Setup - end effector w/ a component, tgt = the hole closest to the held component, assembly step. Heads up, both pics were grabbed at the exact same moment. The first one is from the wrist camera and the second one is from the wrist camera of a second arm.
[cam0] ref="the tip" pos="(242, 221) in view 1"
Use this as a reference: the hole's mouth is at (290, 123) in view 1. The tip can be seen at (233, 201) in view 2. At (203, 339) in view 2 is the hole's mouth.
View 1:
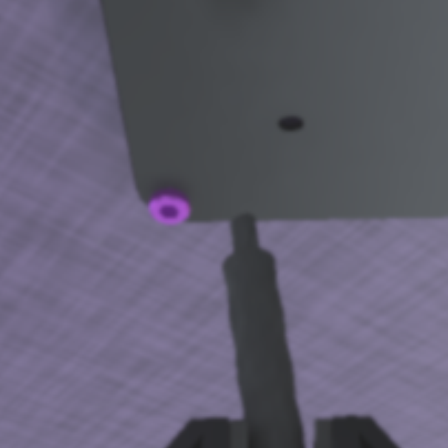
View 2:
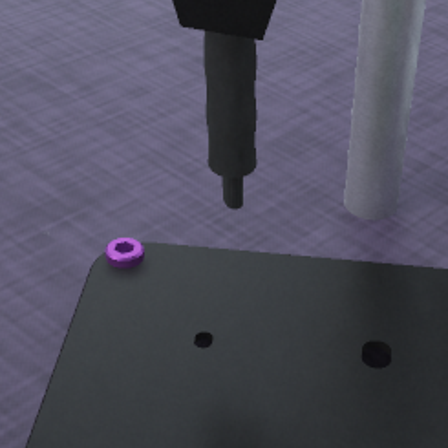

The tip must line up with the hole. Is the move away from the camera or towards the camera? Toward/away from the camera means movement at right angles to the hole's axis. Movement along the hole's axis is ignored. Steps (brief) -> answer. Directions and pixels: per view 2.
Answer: View 2: tip at (233, 201), hole at (203, 339)
View 1: tip at (242, 221), hole at (290, 123)
Let g be the gap along the axis, d the offset away from view 2's camera, and s the offset to the right in view 2
s ≈ 4.9 mm
In view 2 it looks 21.9 mm out along the axis: 0.75 g + 0.67 d - 0.01 s = 21.9
In view 1 it looks -7.2 mm across the axis (right is positive): -0.99 d - 0.11 s = -7.2
Solving: g = 23.3 mm, d = 6.7 mm
=> Towards
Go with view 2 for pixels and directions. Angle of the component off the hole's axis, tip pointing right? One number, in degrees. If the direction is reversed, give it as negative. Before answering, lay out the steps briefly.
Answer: Tip at (233, 201)
20 mm back along its center line: (231, 95)
If it were straight, that would be at (233, 87)
The difference has a component of 3.0 px left
At about 6.97 px/mm, that's 3.0 / 6.97 = 0.4 mm
Its rear end leans asin(0.4 / 20) = 1° that way, so its tip points right
=> 1
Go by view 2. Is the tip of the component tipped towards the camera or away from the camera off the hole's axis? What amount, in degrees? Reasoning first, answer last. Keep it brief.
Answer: If it were straight, the component would be seen about 56° from end-on
It's seen about 49° from end-on
Its rear end leans 56 - 49 = 7° towards the camera, so its tip points away from the camera
=> Away, 7°
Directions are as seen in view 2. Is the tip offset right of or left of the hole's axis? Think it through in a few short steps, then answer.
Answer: Tip at (233, 201), hole at (203, 339)
Gap along the axis ≈ 23.4 mm
Pushed straight in, it lands at (232, 314)
Its miss has a component of 29.1 px right
Scale that way ≈ 5.91 px/mm
Offset = 29.1 / 5.91 = 4.9 mm
=> Right
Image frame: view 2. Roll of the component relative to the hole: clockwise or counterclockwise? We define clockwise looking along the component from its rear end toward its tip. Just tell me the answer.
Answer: Counterclockwise
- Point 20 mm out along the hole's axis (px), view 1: (293, 221)
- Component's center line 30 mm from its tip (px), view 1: (269, 402)
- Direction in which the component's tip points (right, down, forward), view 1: [-0.12, -0.86, 0.50]
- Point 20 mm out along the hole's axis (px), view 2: (201, 244)
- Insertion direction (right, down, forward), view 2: [-0.11, 0.74, 0.67]
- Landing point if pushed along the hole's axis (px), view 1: (243, 104)
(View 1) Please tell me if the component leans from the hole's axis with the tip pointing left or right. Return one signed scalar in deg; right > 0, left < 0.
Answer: -7
